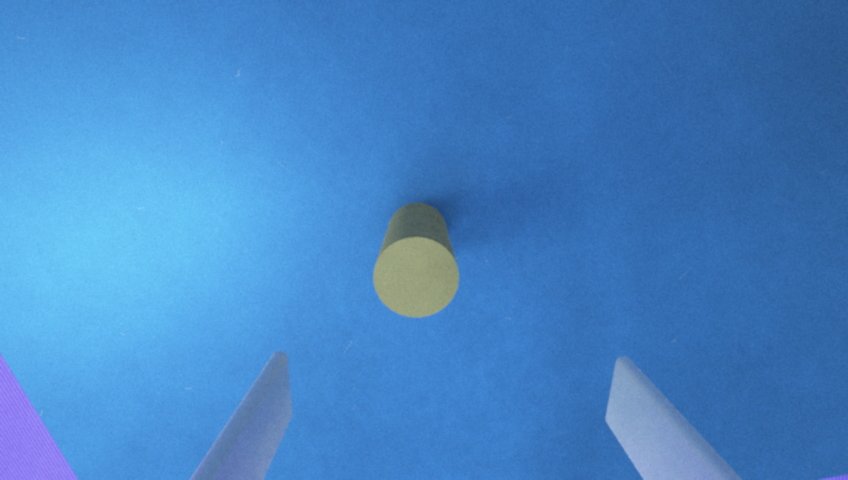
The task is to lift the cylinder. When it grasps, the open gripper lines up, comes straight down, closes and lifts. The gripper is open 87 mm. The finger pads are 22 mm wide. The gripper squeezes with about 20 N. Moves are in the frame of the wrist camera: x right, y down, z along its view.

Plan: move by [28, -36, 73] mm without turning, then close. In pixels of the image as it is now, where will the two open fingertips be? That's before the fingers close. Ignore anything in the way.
[407, 246] and [593, 250]

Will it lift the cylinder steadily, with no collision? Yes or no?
No

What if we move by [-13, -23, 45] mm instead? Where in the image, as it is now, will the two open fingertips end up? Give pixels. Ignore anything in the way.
[298, 281] and [520, 286]

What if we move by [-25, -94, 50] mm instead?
[273, 104] and [488, 110]

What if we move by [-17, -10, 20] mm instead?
[259, 331] and [527, 335]

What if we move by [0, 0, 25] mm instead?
[316, 356] and [573, 360]
